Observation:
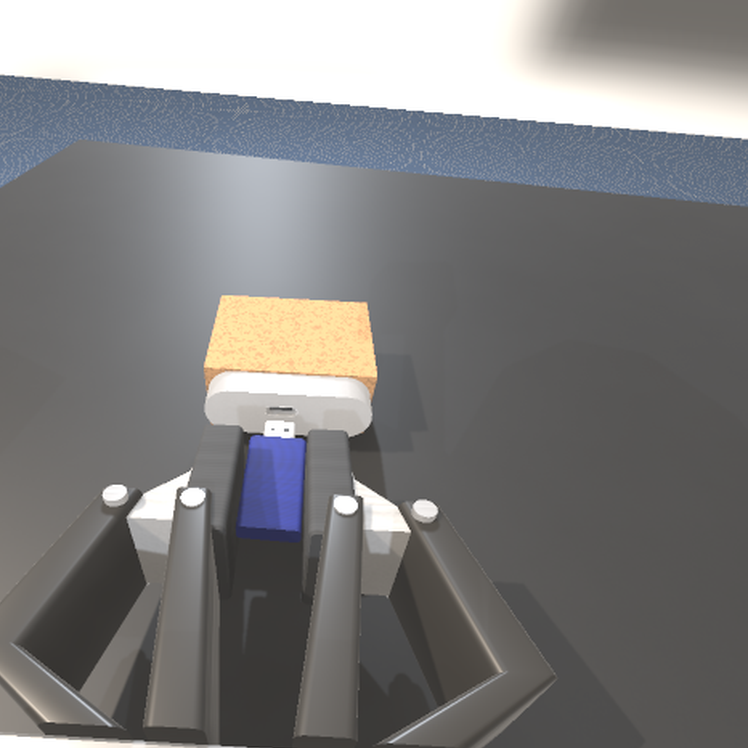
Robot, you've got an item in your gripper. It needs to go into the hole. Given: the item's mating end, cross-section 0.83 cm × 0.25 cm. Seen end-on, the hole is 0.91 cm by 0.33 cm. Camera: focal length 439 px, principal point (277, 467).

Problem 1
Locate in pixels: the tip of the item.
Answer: (280, 424)

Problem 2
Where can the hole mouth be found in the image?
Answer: (281, 411)

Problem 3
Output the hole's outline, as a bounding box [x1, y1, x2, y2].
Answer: [265, 406, 296, 415]

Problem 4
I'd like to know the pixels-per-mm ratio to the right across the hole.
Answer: 3.4

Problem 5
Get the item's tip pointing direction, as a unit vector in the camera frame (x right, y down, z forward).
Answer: [0.08, -0.78, 0.62]

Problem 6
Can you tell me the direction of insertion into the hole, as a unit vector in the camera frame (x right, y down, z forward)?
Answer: [0.05, -0.77, 0.63]

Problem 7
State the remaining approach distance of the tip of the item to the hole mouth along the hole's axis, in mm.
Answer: 8 mm

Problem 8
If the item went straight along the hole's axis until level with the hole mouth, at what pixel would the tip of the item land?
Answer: (281, 404)

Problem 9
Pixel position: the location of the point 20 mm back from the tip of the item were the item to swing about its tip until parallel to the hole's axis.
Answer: (276, 482)

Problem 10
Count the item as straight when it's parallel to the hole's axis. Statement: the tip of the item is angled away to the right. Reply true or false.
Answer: true

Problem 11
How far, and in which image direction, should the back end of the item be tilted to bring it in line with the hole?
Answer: 2° to the right

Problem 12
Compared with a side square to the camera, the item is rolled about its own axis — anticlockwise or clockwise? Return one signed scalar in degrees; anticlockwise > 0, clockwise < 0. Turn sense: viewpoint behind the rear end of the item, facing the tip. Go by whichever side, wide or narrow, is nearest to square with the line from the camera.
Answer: 3

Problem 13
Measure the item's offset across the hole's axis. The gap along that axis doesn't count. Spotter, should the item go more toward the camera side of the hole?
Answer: No

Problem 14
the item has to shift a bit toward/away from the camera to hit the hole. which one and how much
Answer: away, 3 mm
